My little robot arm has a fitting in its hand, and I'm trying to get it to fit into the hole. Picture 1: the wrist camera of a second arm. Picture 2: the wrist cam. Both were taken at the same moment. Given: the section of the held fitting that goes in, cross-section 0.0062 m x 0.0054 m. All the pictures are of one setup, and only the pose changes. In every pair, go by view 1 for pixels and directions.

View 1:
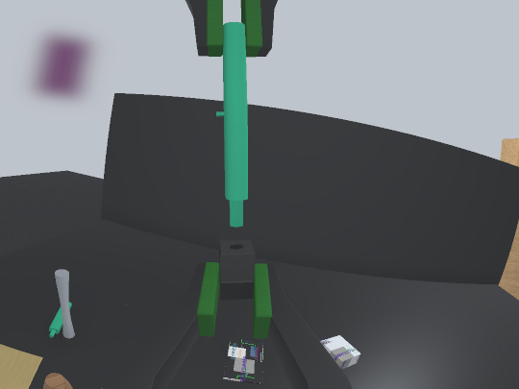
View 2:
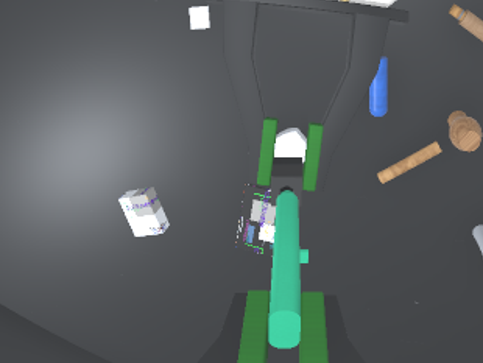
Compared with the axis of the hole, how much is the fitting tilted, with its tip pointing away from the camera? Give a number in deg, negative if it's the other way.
0

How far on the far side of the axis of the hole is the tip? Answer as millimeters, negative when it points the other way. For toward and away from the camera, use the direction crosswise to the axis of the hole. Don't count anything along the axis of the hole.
-4.4
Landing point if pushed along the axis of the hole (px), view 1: (236, 250)

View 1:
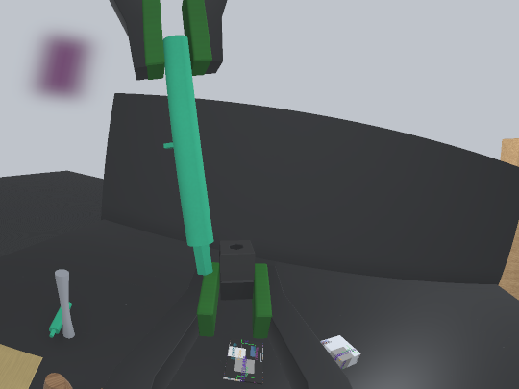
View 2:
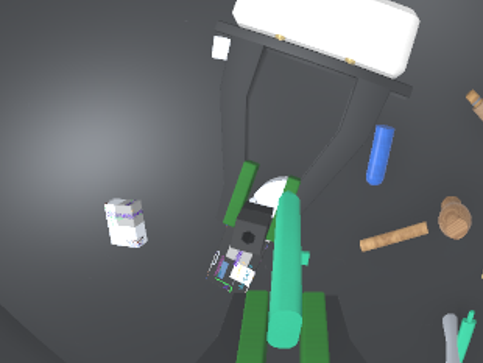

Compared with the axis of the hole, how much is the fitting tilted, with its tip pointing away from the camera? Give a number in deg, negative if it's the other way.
-5

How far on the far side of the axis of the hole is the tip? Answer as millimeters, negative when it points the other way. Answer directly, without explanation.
-25.5
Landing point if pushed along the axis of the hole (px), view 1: (205, 273)

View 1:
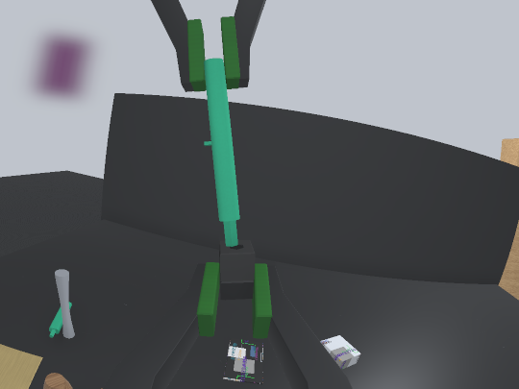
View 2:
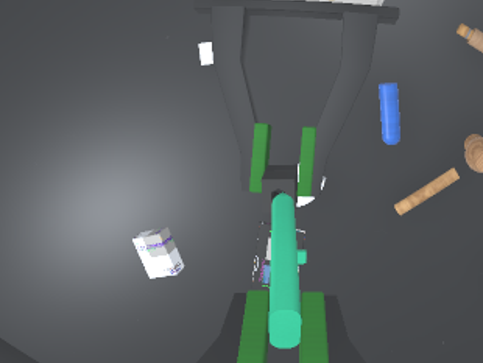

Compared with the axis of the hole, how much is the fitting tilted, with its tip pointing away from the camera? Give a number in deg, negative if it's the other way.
-6

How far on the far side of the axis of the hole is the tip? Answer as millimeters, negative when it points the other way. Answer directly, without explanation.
0.4
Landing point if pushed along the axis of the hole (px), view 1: (231, 246)

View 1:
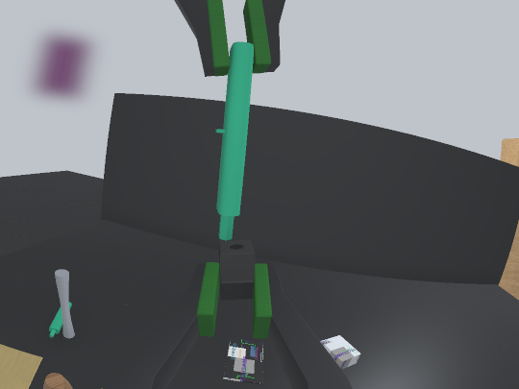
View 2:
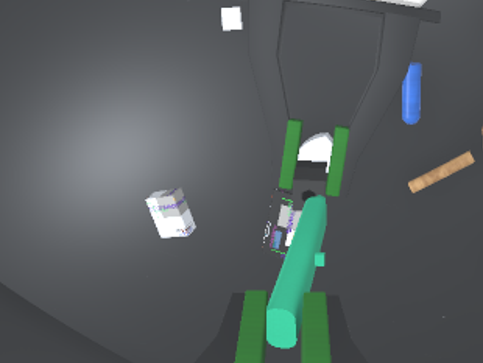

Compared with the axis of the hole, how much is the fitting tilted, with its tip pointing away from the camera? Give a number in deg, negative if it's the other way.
0

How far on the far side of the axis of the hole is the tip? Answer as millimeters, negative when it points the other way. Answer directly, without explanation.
-1.0
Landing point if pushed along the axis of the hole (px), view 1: (225, 247)

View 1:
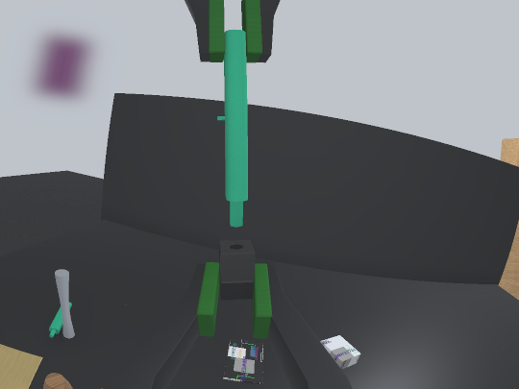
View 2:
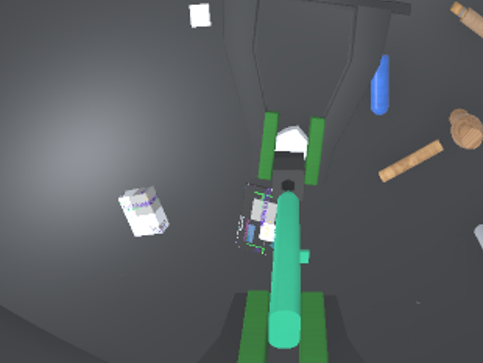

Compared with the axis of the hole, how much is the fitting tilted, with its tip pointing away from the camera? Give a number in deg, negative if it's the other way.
0

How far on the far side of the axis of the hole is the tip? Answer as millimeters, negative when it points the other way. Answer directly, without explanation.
0.0
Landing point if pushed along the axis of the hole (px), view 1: (236, 246)

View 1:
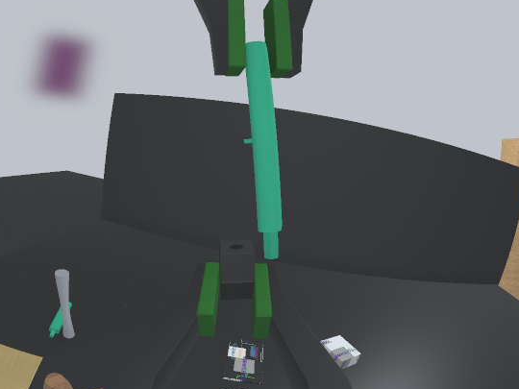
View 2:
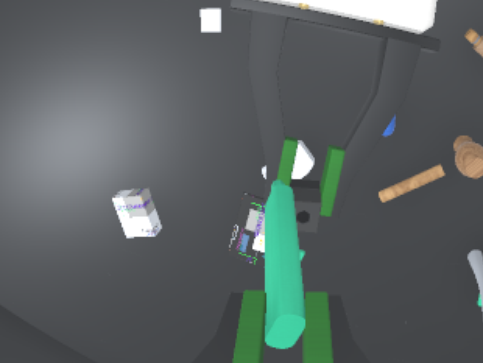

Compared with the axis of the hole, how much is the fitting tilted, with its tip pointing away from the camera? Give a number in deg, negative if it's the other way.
-4

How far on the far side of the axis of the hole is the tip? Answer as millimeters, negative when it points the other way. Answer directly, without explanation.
-13.4
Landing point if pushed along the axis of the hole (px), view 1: (271, 259)
